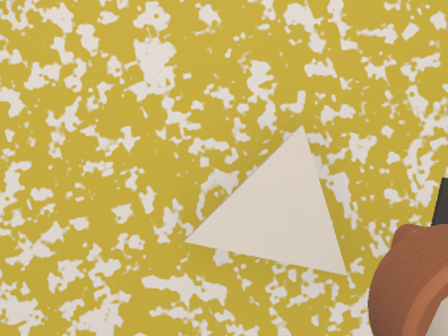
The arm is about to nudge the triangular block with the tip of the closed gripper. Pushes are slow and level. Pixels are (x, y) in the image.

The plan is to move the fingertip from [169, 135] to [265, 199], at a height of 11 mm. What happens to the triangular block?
It slides along with almost no turn.
